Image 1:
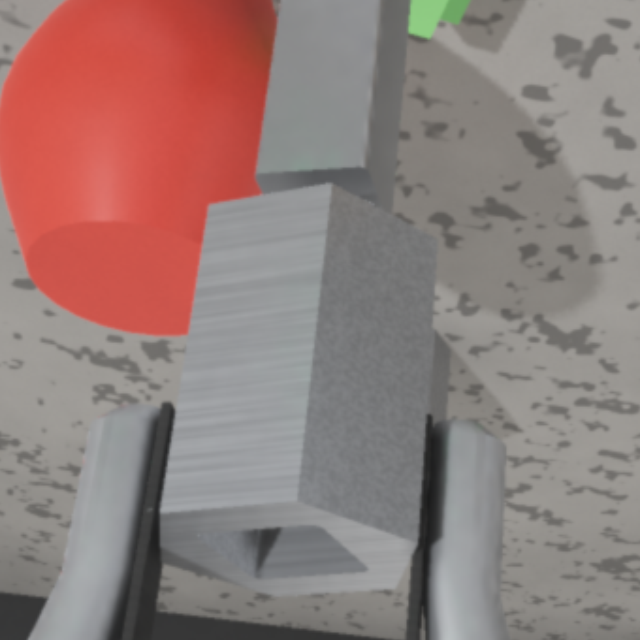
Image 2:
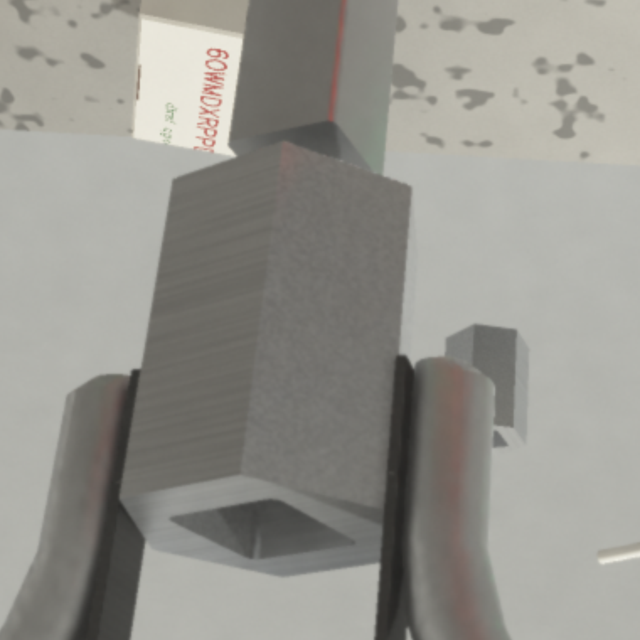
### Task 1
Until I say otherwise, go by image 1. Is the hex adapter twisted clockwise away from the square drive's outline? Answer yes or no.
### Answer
No
